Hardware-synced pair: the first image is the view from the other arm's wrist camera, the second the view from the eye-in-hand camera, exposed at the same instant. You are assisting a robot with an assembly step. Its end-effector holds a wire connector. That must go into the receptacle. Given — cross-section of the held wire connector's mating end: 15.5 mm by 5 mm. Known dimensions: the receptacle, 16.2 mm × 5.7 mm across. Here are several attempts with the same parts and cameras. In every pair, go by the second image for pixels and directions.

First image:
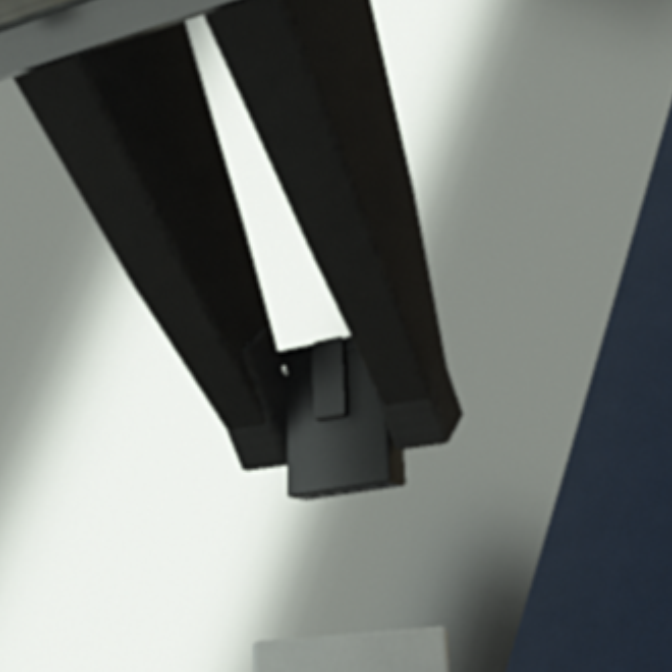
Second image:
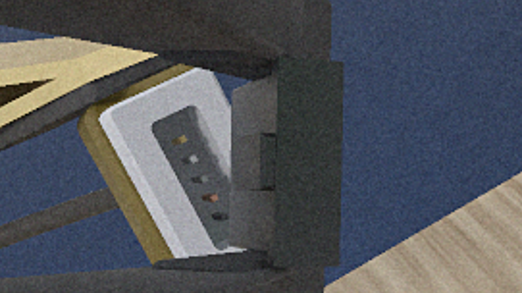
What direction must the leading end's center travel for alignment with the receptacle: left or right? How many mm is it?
1.7 mm left
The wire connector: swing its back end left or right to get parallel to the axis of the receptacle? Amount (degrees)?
0°
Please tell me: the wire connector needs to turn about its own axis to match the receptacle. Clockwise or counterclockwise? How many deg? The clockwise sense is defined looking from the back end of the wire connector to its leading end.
29° counterclockwise
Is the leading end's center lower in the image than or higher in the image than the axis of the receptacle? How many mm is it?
0.7 mm higher
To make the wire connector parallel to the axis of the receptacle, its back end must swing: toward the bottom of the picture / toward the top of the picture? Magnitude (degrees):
0°

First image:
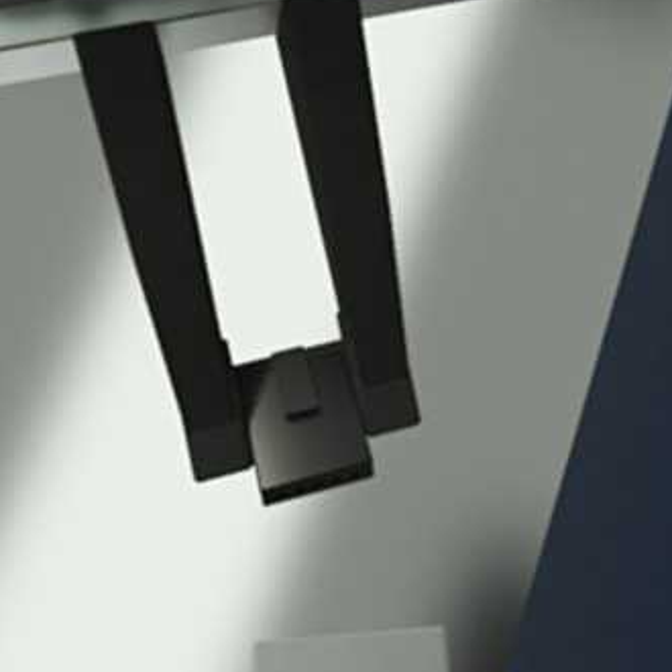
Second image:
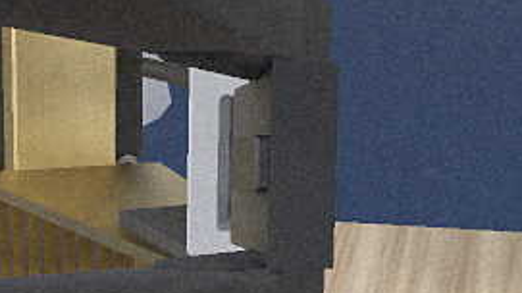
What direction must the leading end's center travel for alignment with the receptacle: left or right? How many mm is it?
4.5 mm left
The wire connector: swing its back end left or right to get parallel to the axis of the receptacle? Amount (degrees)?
19° left
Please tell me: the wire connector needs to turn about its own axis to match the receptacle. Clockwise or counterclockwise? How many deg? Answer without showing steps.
0°
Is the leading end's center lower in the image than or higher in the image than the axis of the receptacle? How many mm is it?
3.2 mm higher
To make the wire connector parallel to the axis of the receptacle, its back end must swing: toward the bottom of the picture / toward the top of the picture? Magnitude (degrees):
10° down

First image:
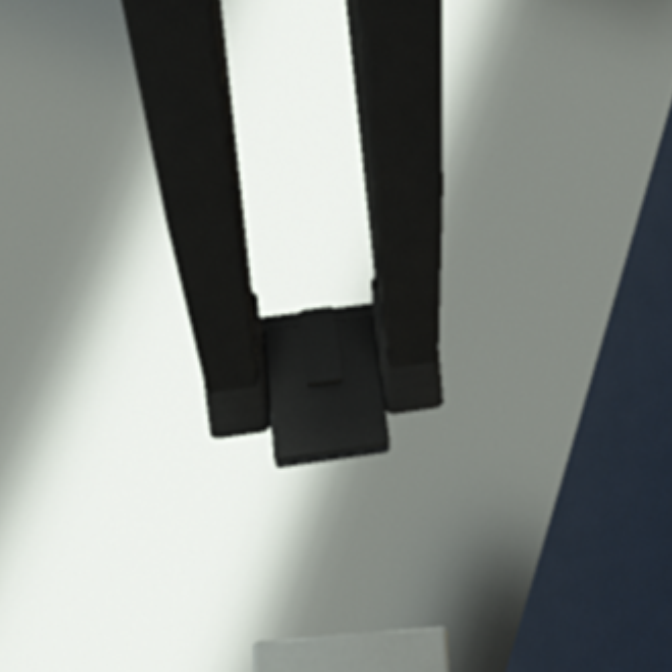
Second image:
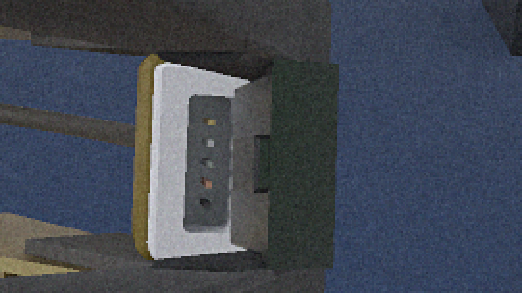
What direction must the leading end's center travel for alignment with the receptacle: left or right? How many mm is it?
2.4 mm left
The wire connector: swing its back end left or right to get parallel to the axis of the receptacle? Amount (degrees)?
3° left
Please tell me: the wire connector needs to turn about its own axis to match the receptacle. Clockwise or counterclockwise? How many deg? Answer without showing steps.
0°
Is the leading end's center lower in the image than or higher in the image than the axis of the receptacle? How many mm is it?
1.3 mm higher
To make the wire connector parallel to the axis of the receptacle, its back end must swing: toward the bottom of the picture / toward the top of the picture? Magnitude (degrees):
4° down
